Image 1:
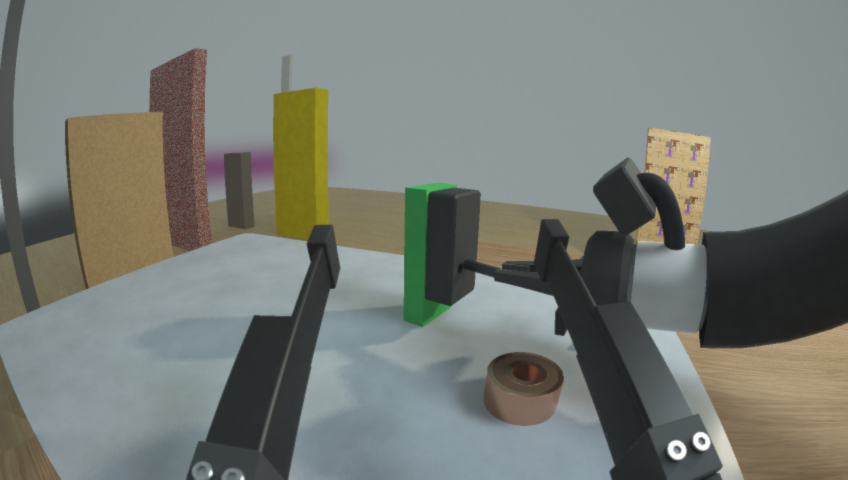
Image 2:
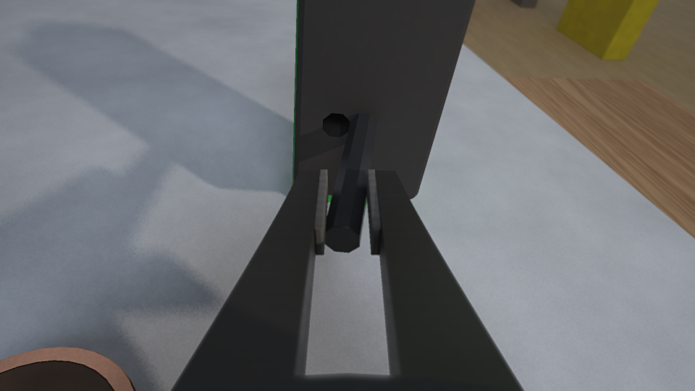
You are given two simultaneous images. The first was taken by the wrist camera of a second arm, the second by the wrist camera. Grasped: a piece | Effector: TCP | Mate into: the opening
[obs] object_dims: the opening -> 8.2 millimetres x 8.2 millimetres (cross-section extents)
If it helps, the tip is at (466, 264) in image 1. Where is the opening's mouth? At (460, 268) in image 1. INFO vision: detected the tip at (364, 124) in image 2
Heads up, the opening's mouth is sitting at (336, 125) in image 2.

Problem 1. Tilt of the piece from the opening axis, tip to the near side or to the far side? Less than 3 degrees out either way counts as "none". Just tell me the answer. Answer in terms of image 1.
Far side

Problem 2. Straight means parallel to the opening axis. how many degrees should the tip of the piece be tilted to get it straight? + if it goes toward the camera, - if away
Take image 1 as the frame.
+9°

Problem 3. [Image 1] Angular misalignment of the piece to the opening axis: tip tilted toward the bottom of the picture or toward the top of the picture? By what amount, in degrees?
3 degrees up

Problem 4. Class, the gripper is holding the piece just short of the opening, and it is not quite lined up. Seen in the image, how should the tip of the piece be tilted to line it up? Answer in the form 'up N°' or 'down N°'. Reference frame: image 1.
down 3°

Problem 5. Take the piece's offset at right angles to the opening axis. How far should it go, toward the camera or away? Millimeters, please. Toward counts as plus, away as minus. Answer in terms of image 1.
+7 mm
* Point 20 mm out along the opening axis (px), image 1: (483, 273)
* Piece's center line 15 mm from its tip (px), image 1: (481, 268)
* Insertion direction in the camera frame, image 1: [-0.83, -0.17, 0.52]
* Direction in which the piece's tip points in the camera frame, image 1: [-0.74, -0.20, 0.65]
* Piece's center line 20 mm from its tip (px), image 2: (356, 163)
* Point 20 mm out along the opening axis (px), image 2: (336, 165)
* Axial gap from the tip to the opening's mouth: 1 mm
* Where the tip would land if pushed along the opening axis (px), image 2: (364, 123)
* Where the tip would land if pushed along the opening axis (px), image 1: (465, 263)
